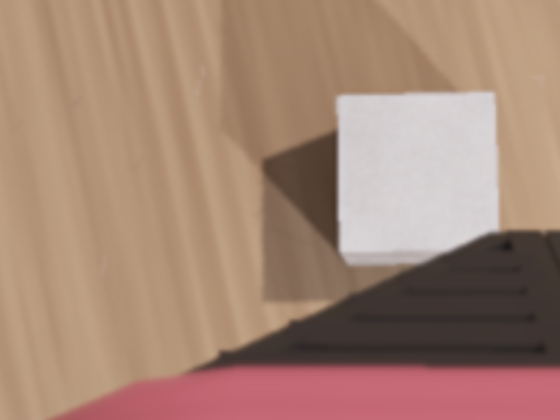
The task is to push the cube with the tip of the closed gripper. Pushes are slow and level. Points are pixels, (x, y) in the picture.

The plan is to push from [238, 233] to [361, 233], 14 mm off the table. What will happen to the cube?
It slides, and turns counterclockwise by about 30° (seen from above).

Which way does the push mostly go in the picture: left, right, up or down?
right
